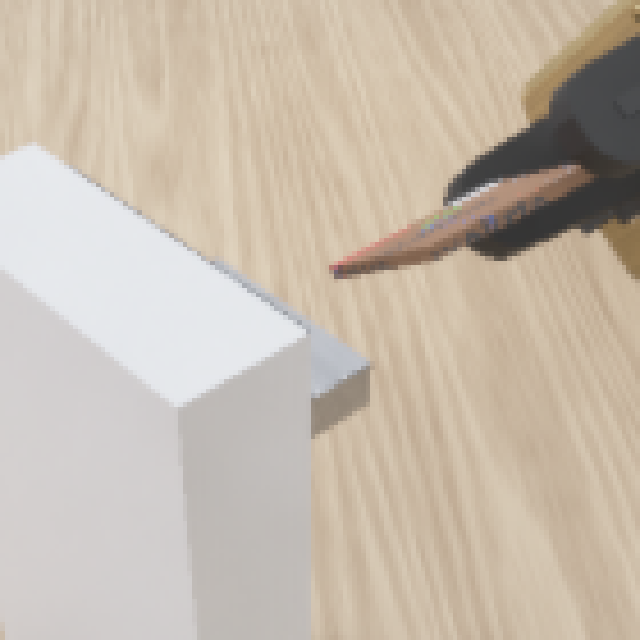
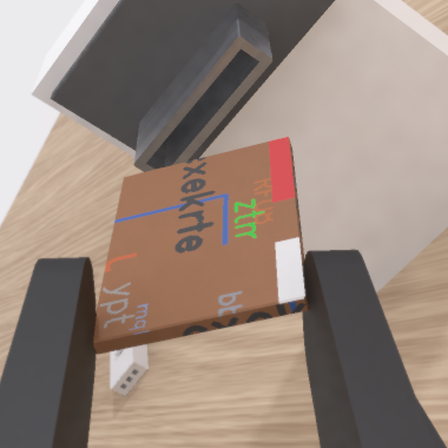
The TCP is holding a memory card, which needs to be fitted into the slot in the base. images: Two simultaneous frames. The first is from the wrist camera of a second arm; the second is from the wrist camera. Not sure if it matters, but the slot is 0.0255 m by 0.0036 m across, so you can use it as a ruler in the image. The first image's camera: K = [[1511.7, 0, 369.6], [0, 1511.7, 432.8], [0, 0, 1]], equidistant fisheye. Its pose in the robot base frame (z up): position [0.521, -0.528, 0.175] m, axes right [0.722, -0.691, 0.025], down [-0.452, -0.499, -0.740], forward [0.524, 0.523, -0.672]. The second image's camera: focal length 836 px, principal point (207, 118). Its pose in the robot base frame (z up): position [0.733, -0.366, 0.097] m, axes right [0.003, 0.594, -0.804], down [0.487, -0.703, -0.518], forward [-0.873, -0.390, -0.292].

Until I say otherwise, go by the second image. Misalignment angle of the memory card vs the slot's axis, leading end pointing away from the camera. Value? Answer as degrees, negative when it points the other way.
-1
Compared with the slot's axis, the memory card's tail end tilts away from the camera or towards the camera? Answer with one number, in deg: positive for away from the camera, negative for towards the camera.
1
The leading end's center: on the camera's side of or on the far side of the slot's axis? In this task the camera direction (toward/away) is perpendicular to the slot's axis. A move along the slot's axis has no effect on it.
camera's side
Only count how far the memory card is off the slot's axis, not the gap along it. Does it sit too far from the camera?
No.
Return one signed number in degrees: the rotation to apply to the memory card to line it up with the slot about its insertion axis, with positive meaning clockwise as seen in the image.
-36
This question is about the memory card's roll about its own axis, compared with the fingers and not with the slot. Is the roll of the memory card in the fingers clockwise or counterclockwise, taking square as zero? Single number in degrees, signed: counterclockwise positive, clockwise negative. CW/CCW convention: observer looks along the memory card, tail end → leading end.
17
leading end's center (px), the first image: (379, 264)
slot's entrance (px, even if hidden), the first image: (290, 328)
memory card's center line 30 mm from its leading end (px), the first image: (537, 182)
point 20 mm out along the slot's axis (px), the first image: (405, 264)
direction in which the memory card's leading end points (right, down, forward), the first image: [-0.75, 0.45, -0.49]
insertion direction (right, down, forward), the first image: [-0.72, 0.45, -0.52]
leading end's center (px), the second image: (207, 162)
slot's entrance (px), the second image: (200, 114)
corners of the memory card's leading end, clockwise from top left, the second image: (123, 176), (288, 135), (292, 148), (129, 188)
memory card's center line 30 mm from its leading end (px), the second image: (198, 314)
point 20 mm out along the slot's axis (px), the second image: (200, 184)
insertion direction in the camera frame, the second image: [0.00, -0.49, 0.87]
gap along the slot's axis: 17.2 mm
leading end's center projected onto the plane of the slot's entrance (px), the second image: (206, 104)
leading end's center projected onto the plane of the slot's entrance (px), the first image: (279, 318)
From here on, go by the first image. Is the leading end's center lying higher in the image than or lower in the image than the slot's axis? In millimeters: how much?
higher, 1.7 mm
